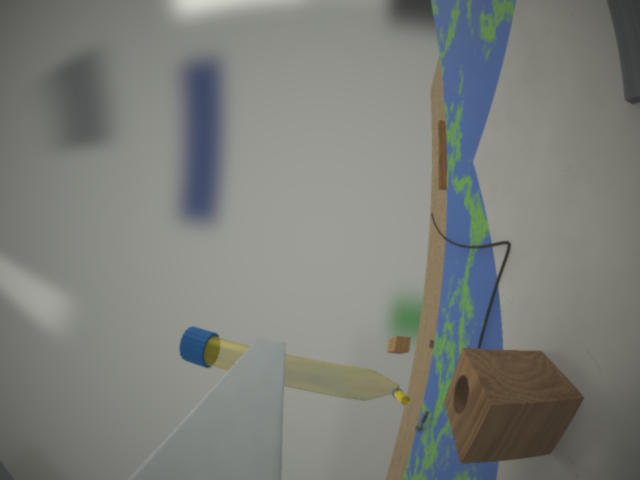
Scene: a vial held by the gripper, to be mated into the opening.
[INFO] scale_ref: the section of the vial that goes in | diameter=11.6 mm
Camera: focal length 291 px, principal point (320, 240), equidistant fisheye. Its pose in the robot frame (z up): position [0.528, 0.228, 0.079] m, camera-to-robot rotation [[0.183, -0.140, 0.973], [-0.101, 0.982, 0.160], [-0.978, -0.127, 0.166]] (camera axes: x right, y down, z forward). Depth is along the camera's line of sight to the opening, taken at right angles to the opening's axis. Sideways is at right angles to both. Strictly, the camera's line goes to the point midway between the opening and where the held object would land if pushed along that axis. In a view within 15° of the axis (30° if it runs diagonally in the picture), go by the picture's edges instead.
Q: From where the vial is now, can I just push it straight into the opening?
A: Yes. It's lined up and straight, so slide it straight in.
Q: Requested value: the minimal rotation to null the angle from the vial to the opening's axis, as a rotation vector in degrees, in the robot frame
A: [0, 0, 0]
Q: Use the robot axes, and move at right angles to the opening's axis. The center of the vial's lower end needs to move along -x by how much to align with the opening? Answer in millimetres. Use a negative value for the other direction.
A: 1
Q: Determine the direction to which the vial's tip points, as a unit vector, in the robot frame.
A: [0.00, 0.00, -1.00]
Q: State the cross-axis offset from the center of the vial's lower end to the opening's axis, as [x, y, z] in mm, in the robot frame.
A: [-0.6, 0.4, 0.0]
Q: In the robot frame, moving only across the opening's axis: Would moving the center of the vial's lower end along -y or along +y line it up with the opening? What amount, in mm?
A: 0 mm
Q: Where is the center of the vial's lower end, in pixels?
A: (398, 388)
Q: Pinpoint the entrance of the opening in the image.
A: (460, 394)
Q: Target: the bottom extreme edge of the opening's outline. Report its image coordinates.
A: (458, 414)
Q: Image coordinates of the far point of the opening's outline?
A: (453, 394)
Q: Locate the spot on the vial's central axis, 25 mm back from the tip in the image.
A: (327, 378)
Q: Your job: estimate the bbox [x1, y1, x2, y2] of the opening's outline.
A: [453, 375, 468, 414]
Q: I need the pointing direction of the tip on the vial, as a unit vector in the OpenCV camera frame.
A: [0.98, 0.13, -0.17]
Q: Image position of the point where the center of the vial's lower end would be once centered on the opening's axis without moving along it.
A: (397, 390)
